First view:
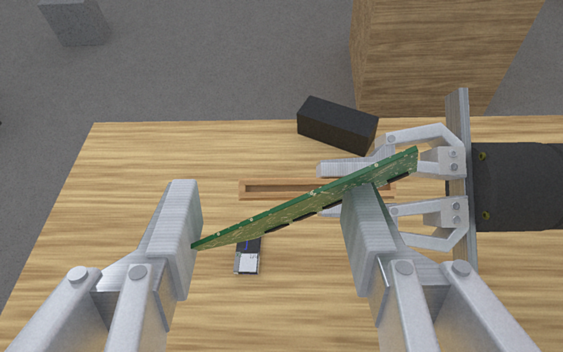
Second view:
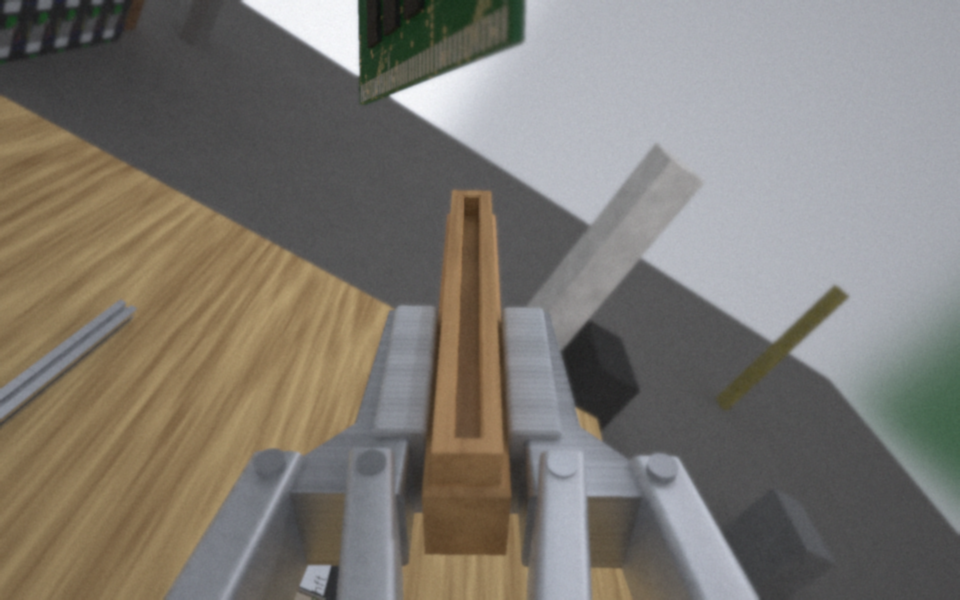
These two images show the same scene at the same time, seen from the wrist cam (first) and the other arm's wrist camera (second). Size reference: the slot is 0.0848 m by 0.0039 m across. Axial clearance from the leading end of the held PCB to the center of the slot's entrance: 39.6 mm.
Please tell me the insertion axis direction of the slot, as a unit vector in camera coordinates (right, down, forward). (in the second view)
[-0.02, 0.82, 0.57]

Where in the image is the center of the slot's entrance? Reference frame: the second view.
[470, 282]

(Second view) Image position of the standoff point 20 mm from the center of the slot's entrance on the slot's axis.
[471, 193]

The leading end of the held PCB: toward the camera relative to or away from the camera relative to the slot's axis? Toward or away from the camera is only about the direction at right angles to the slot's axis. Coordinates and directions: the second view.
away

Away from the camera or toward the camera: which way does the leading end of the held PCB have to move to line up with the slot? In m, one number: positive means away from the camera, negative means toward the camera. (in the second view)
-0.0006

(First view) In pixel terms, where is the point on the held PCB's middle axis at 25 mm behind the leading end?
[315, 206]

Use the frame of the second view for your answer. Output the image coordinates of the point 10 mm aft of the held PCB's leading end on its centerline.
[412, 22]

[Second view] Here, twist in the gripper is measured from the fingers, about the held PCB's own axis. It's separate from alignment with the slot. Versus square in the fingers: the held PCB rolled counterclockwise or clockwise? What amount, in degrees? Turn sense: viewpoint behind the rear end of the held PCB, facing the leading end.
21° counterclockwise

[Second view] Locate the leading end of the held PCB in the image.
[412, 85]

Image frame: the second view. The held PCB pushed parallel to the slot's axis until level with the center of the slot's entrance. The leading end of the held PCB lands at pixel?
[420, 281]

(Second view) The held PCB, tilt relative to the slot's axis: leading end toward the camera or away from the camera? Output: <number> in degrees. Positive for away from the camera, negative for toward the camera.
-22

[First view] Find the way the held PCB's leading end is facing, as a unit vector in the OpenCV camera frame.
[0.35, 0.07, 0.93]

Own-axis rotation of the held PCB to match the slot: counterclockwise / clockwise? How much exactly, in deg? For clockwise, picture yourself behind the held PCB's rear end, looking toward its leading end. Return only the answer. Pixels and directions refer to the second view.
22° clockwise

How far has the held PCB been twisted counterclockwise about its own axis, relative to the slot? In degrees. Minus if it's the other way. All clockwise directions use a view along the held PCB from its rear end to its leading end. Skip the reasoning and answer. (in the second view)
22

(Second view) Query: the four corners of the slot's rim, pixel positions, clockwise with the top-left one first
[464, 195], [479, 195], [480, 436], [454, 435]

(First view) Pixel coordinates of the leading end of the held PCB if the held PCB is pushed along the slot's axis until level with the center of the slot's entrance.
[318, 205]

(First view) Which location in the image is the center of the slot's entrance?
[318, 187]

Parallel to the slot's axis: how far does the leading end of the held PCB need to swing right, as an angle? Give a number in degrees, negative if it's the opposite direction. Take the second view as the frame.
1

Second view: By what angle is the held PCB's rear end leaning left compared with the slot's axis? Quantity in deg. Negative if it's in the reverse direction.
-1

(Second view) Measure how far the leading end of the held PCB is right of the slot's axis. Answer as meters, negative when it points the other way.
-0.0104

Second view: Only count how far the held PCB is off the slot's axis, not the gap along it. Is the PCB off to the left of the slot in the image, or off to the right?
It's off to the left.

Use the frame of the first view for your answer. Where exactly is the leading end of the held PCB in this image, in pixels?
[329, 206]

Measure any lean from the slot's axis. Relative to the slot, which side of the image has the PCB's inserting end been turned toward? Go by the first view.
Right
